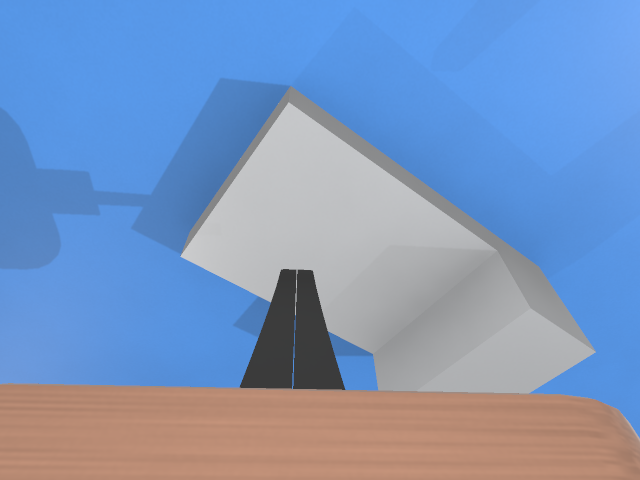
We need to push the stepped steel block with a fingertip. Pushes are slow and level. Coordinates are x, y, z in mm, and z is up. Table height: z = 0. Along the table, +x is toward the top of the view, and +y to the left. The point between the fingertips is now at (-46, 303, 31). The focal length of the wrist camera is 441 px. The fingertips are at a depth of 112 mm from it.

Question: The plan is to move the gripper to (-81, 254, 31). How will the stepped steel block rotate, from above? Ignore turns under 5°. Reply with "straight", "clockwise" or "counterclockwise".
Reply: straight

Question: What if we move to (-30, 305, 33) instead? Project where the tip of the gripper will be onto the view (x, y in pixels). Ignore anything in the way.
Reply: (285, 225)

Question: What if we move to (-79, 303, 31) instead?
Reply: (300, 358)

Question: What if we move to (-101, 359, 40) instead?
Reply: (121, 429)

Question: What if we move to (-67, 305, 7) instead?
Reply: (296, 275)

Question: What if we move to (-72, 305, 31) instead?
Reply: (292, 342)
